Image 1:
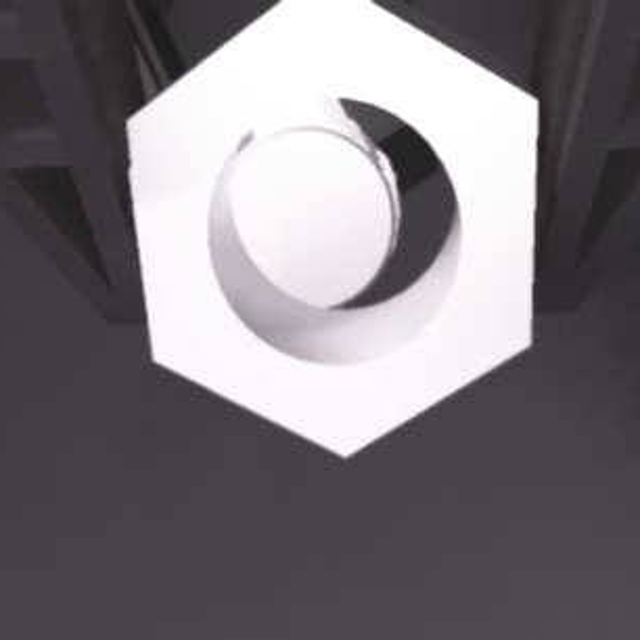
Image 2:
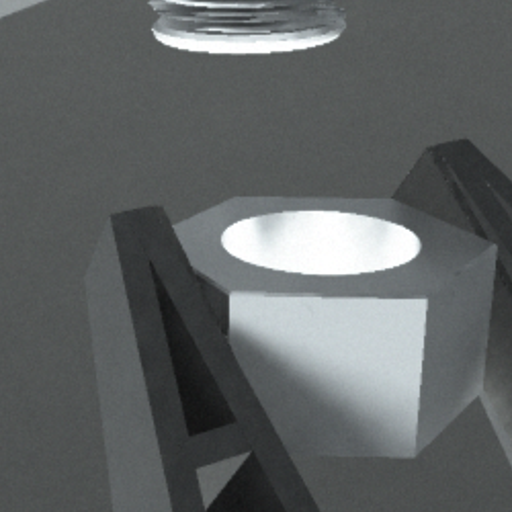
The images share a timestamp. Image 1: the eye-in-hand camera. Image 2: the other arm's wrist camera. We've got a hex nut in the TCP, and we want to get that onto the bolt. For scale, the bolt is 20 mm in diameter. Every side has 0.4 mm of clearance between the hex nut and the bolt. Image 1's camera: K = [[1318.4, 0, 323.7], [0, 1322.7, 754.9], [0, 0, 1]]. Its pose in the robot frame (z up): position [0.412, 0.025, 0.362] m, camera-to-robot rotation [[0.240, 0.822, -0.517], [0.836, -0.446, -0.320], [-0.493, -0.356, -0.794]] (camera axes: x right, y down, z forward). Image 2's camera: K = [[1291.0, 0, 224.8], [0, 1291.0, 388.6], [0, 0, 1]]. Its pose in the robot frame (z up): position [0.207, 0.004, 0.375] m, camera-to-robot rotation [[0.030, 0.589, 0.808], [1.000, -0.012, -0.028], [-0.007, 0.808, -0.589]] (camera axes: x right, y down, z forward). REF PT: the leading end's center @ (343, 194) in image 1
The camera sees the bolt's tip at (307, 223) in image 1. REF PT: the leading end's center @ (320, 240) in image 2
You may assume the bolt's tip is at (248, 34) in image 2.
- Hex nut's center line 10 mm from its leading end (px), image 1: (338, 219)
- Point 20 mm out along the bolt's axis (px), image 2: (251, 224)
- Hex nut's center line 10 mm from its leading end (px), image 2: (316, 329)
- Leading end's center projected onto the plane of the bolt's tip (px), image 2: (322, 39)
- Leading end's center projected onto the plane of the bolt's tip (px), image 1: (345, 153)
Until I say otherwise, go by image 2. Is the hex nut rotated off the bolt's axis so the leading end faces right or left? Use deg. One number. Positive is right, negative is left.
+2
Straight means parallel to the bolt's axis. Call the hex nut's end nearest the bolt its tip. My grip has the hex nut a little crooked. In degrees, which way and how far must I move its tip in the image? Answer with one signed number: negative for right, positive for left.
2°
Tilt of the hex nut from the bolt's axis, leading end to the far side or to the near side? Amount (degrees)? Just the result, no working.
Far side, 1°
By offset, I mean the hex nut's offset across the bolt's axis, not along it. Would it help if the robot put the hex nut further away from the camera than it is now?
Yes
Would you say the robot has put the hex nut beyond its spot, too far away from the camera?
No
